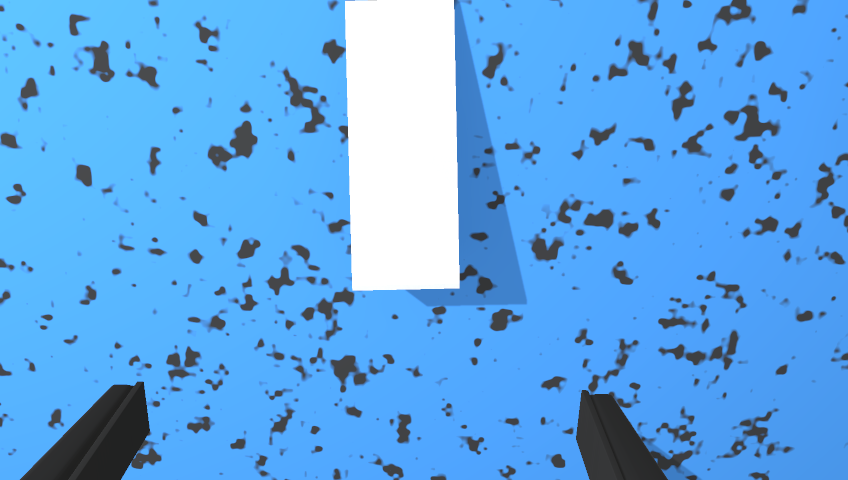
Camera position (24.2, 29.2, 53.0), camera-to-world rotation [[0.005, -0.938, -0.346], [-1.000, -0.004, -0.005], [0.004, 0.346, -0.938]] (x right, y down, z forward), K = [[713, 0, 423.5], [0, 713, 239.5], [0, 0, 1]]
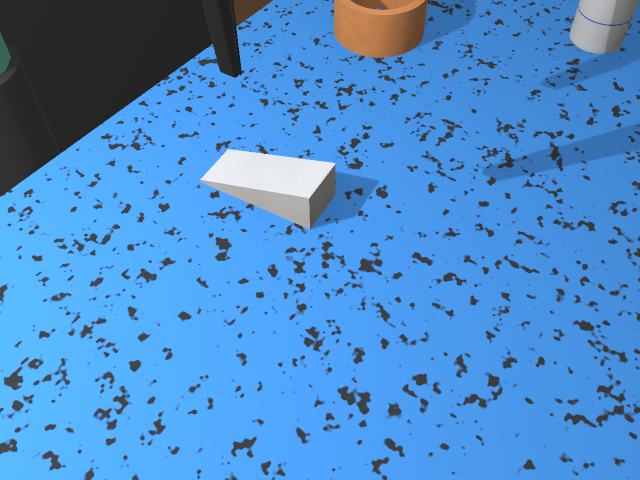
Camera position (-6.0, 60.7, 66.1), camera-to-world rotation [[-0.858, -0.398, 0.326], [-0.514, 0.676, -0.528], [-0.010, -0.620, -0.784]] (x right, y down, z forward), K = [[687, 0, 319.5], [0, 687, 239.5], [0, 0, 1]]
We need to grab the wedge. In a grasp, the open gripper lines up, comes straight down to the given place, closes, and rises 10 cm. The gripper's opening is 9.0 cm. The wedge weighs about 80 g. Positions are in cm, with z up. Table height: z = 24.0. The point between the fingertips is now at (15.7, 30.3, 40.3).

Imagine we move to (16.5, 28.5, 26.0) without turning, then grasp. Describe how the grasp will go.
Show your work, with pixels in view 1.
Open fingertips: (323, 182) and (551, 187)
Their height above the table: 2.0 cm
Way in: clear.
The fingers overlap it by 0.8 cm from their tips.
Width at the pads: 4.1 cm
Once gripped, the pads press on it head-on.
Weight: about 80 g
Center of mass: (404, 178), 0.1 cm horizontally from the middle of where it's gripped
The pads can hold that.
Answer: It's held firmly, and lifts cleanly.
